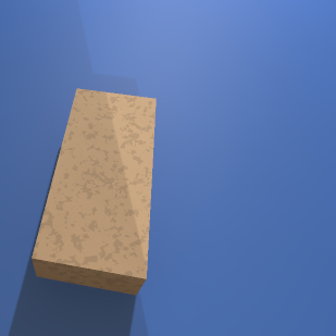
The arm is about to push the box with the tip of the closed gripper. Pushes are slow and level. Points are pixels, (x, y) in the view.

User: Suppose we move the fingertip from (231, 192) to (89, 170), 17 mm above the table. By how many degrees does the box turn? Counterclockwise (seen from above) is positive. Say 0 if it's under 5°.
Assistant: 0

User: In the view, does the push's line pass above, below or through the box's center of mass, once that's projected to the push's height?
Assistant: Through it

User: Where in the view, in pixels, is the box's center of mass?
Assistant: (102, 178)

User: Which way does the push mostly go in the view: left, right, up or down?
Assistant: left
